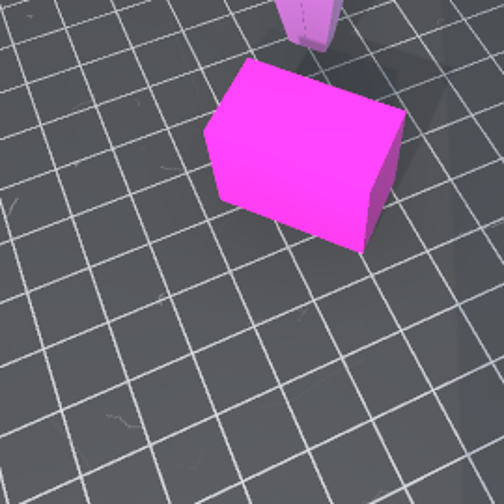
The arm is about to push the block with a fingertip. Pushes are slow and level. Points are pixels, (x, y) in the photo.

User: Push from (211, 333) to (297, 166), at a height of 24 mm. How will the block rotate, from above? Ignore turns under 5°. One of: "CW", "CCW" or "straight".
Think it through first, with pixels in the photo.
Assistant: In the photo, it goes mostly up.
The center of mass is at (306, 158). Projected to the push's height, it's at (306, 151).
The push's line passes through the center of mass.
Pushing up, through the center of mass, slides it with almost no turn.
Answer: straight
